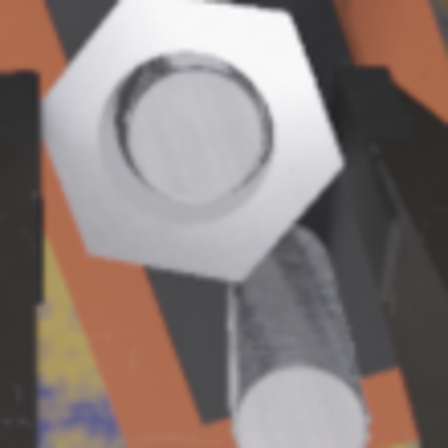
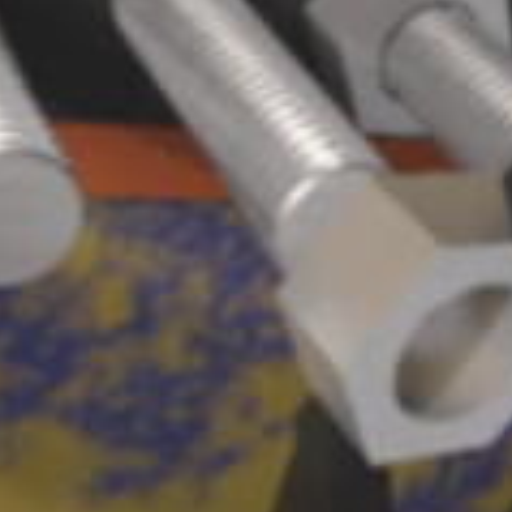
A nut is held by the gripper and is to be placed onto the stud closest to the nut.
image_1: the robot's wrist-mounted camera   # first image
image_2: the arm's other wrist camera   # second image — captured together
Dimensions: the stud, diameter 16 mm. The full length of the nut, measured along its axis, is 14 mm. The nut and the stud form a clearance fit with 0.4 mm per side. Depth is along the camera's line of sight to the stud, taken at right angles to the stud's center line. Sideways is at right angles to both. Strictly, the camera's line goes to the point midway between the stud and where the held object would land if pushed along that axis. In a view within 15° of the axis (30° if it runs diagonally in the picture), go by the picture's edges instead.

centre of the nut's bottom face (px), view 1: (194, 122)
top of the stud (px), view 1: (195, 135)
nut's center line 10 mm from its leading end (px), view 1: (188, 133)
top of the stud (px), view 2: (342, 228)
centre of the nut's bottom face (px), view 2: (396, 279)
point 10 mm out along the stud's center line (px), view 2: (381, 279)
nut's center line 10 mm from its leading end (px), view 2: (447, 333)
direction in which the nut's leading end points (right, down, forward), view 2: [-0.46, -0.58, 0.67]
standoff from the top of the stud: 8.3 mm
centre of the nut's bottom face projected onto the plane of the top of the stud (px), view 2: (363, 237)
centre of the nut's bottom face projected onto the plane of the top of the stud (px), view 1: (196, 107)
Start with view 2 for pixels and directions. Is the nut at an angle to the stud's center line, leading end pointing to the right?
no
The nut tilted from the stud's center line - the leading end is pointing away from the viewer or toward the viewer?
toward
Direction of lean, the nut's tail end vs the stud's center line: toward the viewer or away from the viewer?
away
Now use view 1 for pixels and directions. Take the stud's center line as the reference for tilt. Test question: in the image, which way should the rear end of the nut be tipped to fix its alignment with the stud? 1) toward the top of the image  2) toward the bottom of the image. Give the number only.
2
